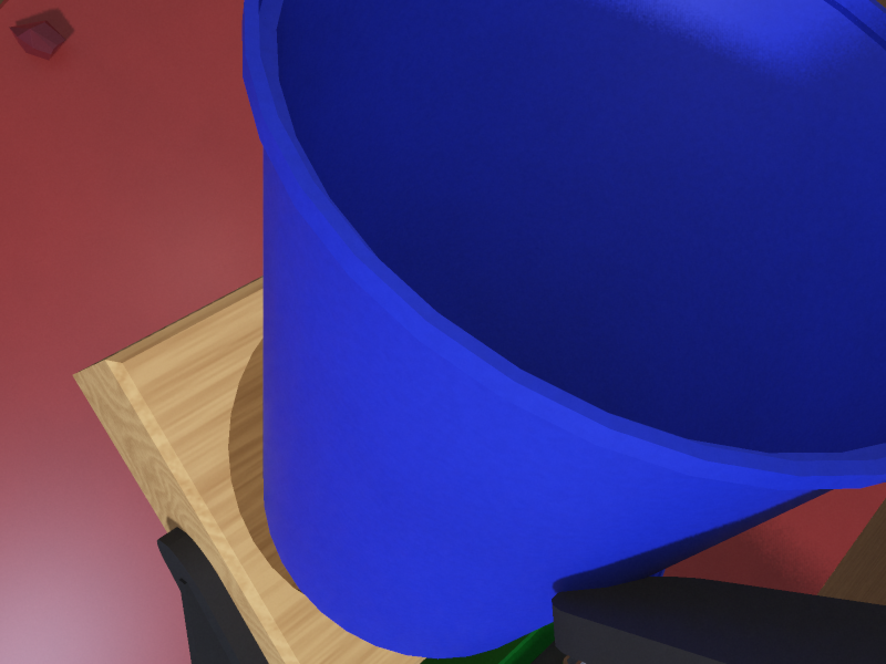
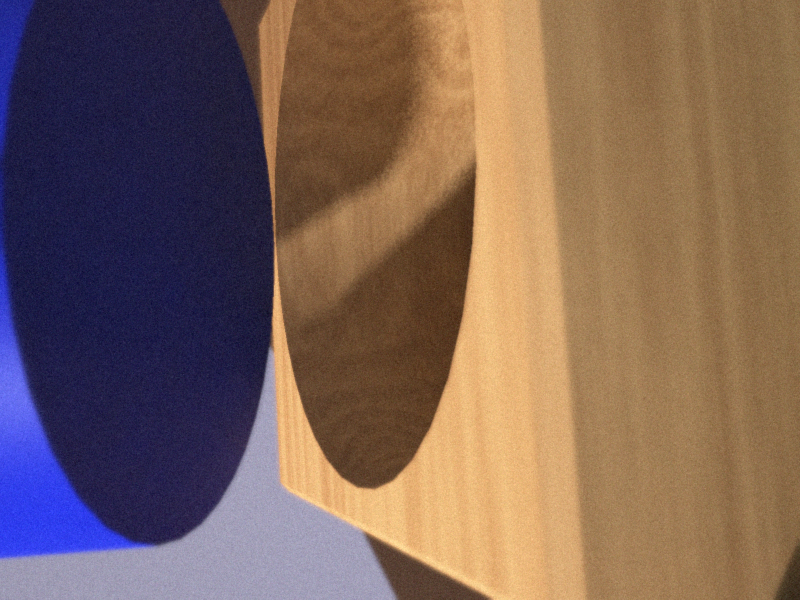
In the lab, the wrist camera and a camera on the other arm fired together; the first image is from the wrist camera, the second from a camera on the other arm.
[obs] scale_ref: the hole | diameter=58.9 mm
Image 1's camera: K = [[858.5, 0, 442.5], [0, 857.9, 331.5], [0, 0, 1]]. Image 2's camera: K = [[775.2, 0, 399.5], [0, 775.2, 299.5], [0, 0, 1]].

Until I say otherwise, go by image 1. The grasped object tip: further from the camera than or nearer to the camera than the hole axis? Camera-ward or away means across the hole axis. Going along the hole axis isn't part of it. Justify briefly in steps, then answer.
Image 1: tip at [429, 488], hole at [396, 440]
Image 2: tip at [188, 239], hole at [340, 191]
Let g be the gap along the axis, d the offset away from image 1's camera, and s the offset downward in image 1
s ≈ 7.4 mm
In image 1 it looks 5.2 mm out along the axis: 0.47 g + 0.88 d - 0.05 s = 5.2
In image 2 it looks 13.1 mm out along the axis: 0.95 g - 0.11 d - 0.28 s = 13.1
Solving: g = 15.7 mm, d = -2.1 mm
Answer: Nearer
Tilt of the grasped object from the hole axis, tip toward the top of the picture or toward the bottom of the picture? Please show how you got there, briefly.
Tip at [429, 488]
50 mm back along its center line: [546, 299]
If it were straight, that would be at [667, 509]
The difference has a component of 205.0 px toward the top of the picture
At about 9.35 px/mm, that's 205.0 / 9.35 = 21.9 mm
Its rear end leans asin(21.9 / 50) = 26° that way, so its tip points toward the bottom of the picture
Answer: Down
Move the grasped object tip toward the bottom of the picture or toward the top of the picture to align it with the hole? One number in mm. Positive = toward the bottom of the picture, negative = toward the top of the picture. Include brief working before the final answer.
Tip at [429, 488], hole at [396, 440]
Gap along the axis ≈ 15.7 mm
Pushed straight in, it lands at [383, 484]
Its miss has a component of 43.8 px toward the bottom of the picture
Scale that way ≈ 5.9 px/mm
Offset = 43.8 / 5.9 = 7.4 mm
Answer: -7.4
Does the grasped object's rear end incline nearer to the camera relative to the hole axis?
Yes
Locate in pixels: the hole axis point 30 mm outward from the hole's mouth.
[494, 440]
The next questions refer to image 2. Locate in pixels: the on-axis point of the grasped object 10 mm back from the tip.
[80, 242]
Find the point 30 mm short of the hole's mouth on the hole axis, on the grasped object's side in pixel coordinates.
[9, 182]
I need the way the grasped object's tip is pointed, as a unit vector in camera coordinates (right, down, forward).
[0.99, -0.01, -0.13]
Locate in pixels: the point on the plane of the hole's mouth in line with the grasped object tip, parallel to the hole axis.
[359, 240]
